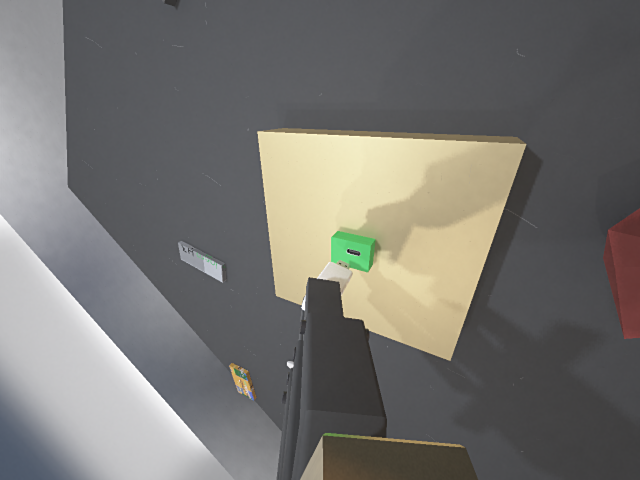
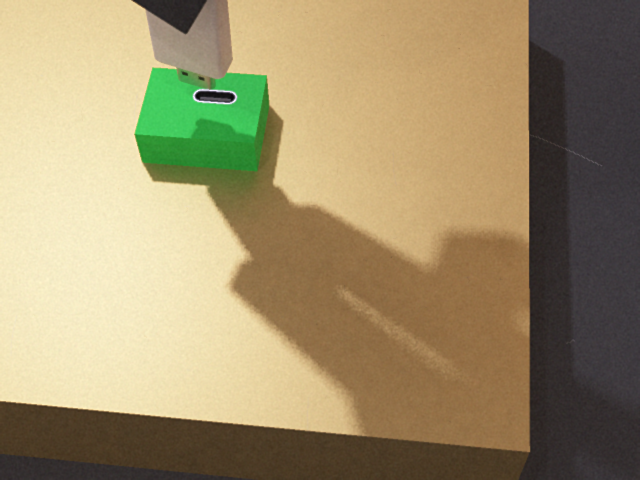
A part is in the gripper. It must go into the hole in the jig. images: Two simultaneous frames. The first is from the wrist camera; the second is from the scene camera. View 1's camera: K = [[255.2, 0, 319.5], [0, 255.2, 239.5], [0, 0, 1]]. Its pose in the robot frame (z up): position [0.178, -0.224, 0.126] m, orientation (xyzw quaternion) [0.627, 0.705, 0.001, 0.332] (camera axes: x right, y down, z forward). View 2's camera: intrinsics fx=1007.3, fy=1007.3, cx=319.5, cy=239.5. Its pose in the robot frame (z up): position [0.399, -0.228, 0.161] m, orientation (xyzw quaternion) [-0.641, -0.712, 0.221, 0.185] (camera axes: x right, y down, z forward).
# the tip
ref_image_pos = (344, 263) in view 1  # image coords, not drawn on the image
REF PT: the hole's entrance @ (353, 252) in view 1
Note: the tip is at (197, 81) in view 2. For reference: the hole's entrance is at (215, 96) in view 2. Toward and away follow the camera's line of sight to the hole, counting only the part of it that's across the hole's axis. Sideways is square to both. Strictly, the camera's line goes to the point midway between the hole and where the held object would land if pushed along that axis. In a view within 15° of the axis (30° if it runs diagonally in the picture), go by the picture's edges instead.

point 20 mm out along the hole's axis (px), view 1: (340, 268)
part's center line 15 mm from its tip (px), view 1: (334, 278)
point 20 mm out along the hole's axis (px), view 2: (204, 29)
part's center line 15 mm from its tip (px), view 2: (190, 32)
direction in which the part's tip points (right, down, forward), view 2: [-0.02, 0.50, 0.87]
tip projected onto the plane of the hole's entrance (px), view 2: (201, 109)
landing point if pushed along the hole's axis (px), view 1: (349, 256)
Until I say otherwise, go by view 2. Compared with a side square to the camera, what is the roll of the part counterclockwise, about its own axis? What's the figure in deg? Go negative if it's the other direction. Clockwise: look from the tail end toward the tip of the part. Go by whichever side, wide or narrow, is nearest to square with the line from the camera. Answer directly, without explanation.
-29
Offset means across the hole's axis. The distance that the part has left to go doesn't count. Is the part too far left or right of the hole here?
left
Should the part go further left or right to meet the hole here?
right
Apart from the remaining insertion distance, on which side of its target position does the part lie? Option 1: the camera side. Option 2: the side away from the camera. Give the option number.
1
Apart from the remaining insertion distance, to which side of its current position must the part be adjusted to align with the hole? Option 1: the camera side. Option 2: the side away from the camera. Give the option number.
2
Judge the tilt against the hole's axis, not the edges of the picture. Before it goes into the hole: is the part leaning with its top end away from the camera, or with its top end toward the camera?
toward
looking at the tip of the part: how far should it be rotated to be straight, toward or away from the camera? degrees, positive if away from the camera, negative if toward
-4°
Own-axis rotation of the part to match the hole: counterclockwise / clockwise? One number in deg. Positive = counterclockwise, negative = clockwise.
13
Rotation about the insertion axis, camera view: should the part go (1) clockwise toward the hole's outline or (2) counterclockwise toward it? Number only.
2
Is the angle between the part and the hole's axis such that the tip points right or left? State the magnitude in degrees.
left, 1°
